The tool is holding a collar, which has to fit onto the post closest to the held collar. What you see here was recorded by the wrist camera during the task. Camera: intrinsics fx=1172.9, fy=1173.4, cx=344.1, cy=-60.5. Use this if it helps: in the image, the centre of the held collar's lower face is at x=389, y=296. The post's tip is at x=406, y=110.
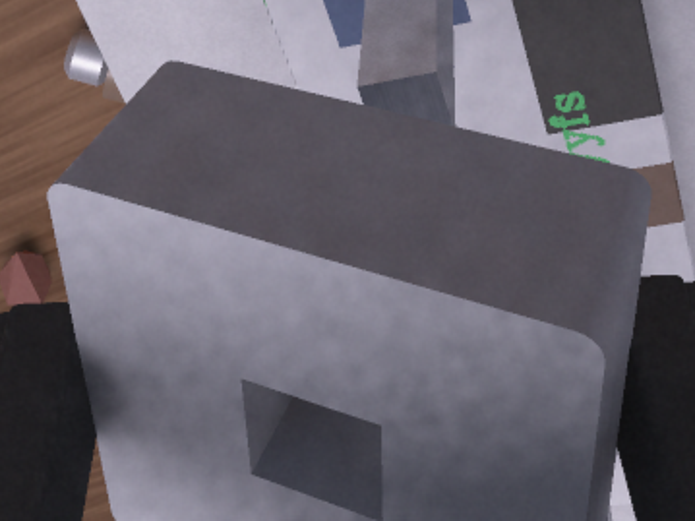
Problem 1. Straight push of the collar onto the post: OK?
No. Tilt the collar's back end 19° right, pivoting on its leading end. Roll it 15° counterclockwise, as seen from its back end. Shift the collar 1.1 mm right and 2.9 mm to the far side. Then guide it straight on.

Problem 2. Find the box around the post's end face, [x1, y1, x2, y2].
[356, 71, 455, 147]

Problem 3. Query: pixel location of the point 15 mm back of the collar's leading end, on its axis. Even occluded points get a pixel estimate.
x=329, y=416

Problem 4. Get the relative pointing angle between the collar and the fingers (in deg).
24°

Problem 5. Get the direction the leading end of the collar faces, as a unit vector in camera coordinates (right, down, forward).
[0.39, -0.47, 0.79]

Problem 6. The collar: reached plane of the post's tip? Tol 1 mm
no

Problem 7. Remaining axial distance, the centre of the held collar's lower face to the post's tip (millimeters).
32.8 mm

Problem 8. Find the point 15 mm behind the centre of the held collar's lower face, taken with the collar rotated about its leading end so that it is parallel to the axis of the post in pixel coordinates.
x=383, y=427

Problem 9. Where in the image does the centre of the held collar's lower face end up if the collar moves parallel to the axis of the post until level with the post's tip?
x=398, y=91

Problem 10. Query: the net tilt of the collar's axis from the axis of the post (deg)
19°

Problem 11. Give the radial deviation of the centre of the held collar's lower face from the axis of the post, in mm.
3.1 mm
